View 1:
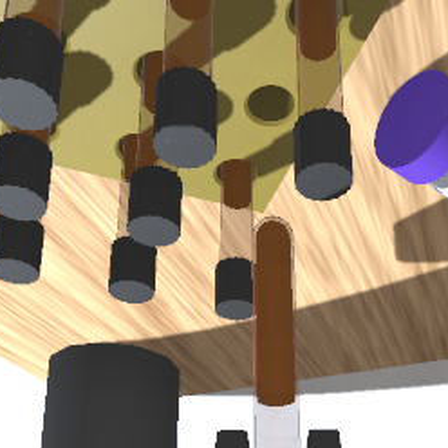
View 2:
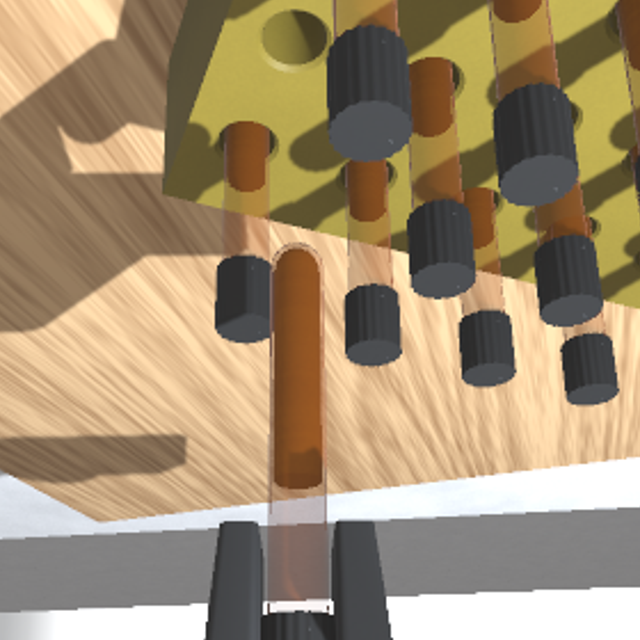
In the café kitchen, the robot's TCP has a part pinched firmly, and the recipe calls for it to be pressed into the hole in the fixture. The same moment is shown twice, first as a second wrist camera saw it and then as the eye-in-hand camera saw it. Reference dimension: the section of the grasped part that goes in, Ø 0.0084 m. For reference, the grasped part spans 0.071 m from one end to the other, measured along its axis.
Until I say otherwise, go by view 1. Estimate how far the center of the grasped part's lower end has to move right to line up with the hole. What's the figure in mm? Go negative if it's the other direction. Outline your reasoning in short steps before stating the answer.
Leading end at (272, 220), hole at (271, 106)
Gap along the axis ≈ 35.0 mm
Pushed straight in, it lands at (270, 84)
Its miss has a component of 0.3 px left
Scale that way ≈ 4.47 px/mm
Offset = 0.3 / 4.47 = 0.1 mm
Answer: 0.1
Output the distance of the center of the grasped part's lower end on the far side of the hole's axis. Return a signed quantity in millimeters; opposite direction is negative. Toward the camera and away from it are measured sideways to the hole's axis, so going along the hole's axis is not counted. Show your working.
View 1: leading end at (272, 220), hole at (271, 106)
View 2: leading end at (296, 247), hole at (294, 42)
Let g be the gap along the axis, d the offset away from view 1's camera, and s the offset to the right in view 1
s ≈ -0.1 mm
In view 1 it looks 20.9 mm out along the axis: 0.72 g + 0.69 d = 20.9
In view 2 it looks 28.4 mm out along the axis: 0.68 g - 0.73 d = 28.4
Solving: g = 35.0 mm, d = -6.3 mm
Answer: -6.3
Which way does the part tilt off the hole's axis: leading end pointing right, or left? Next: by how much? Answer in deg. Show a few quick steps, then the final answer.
Leading end at (272, 220)
30 mm back along its center line: (275, 354)
If it were straight, that would be at (274, 355)
The difference has a component of 1.0 px right
At about 5.3 px/mm, that's 1.0 / 5.3 = 0.2 mm
Its back end leans asin(0.2 / 30) = 0° that way
Answer: 0°
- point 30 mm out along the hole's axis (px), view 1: (272, 218)
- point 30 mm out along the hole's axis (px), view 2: (296, 195)
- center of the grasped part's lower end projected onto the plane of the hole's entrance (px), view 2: (294, 72)
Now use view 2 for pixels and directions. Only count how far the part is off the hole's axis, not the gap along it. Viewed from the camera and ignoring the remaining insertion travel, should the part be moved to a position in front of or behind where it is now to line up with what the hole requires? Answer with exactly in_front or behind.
in_front
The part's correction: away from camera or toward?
Toward the camera.
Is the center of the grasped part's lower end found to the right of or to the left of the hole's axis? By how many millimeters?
0.0 mm
